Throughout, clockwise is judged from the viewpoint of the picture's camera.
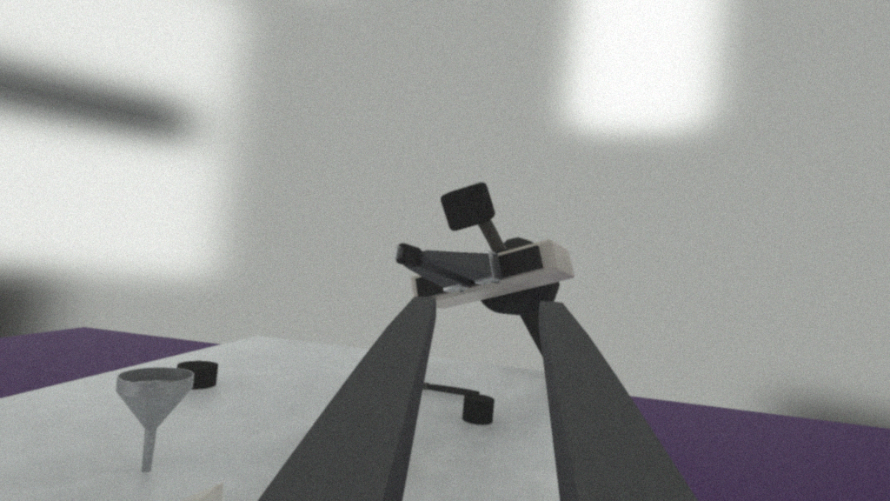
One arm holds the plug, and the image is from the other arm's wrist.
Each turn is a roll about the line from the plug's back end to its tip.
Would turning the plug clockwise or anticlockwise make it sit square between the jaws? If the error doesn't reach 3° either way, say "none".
anticlockwise

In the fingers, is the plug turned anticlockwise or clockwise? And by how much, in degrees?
clockwise, 19°

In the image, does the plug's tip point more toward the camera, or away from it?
toward
